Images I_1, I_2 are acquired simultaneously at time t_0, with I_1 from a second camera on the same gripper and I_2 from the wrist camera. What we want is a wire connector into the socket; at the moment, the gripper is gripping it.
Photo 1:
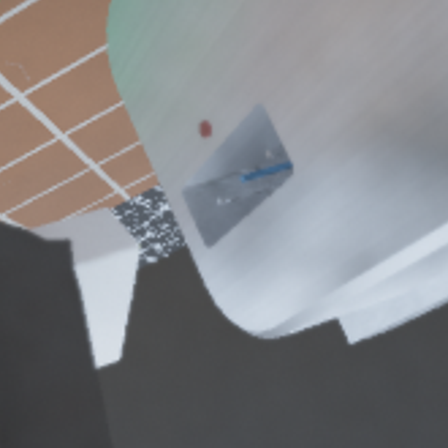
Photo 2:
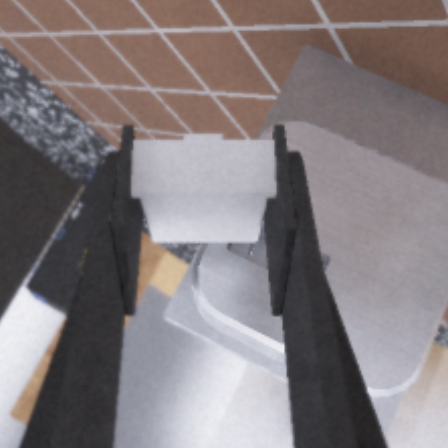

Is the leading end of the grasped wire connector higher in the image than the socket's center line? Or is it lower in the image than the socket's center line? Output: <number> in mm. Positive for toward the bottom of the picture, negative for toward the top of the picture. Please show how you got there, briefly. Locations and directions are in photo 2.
Leading end at (205, 222), socket at (278, 252)
Gap along the axis ≈ 11.6 mm
Pushed straight in, it lands at (205, 237)
Its miss has a component of 15.8 px toward the top of the picture
Scale that way ≈ 4.48 px/mm
Offset = 15.8 / 4.48 = 3.5 mm
So: -3.5

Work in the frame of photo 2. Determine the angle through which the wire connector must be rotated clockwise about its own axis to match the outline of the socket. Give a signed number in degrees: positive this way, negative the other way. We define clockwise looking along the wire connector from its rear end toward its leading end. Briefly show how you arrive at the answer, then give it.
Across its leading end, its midline runs from (153, 222) to (257, 221)
Matched to the socket, that would run from (159, 199) to (252, 245)
So it's rolled about 27° anticlockwise
So: 27

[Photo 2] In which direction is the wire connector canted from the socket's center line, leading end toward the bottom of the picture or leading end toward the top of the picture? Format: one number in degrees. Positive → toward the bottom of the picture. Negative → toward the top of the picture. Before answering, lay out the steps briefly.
Leading end at (205, 222)
20 mm back along its center line: (204, 187)
If it were straight, that would be at (205, 189)
The difference has a component of 1.1 px toward the top of the picture
At about 5.52 px/mm, that's 1.1 / 5.52 = 0.2 mm
Its rear end leans asin(0.2 / 20) = 1° that way, so its leading end points toward the bottom of the picture
So: 1

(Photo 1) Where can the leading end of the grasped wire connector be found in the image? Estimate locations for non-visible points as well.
(114, 286)

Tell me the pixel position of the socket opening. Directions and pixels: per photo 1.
(231, 182)

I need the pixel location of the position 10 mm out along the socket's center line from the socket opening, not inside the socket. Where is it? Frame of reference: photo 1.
(159, 203)

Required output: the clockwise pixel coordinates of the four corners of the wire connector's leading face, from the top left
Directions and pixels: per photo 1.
(107, 203), (142, 246), (120, 362), (91, 320)

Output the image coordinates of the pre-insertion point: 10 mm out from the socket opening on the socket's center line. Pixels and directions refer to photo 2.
(283, 241)

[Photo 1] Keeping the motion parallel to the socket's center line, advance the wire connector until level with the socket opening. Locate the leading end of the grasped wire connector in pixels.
(189, 262)

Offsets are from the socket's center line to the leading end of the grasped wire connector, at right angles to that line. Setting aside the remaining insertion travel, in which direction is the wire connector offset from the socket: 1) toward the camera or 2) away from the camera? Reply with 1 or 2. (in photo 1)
2

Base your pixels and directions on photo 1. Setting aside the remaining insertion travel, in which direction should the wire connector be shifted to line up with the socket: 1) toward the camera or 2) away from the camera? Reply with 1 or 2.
1
